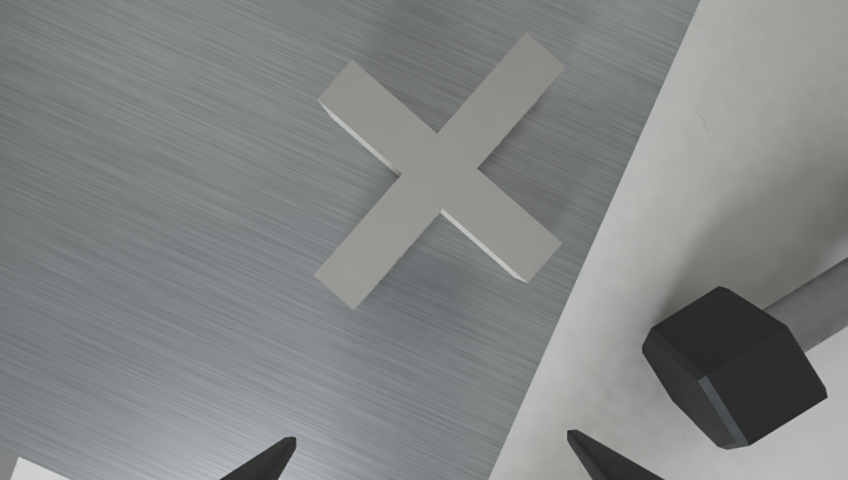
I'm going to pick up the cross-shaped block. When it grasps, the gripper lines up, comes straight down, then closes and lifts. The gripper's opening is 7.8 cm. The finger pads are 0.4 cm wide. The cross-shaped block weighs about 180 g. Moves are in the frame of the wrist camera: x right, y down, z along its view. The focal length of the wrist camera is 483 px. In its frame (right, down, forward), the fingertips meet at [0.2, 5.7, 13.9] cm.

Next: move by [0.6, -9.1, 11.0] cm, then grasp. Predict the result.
It's held firmly, and lifts cleanly.

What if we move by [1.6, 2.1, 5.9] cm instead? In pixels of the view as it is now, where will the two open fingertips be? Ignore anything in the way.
[374, 434] and [564, 429]
